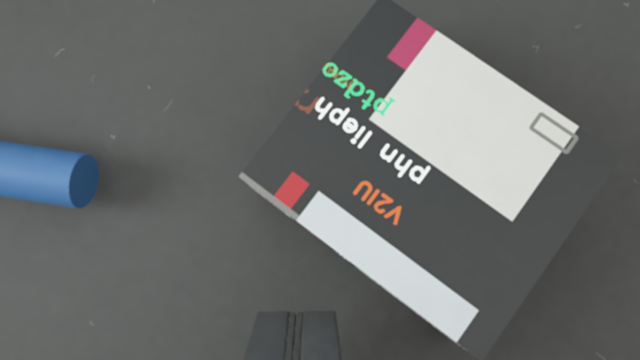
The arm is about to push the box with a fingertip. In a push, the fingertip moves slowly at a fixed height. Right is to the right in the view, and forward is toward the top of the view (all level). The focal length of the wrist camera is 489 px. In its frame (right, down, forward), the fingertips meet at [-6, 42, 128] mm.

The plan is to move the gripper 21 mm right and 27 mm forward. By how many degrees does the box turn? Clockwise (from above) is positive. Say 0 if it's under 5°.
0
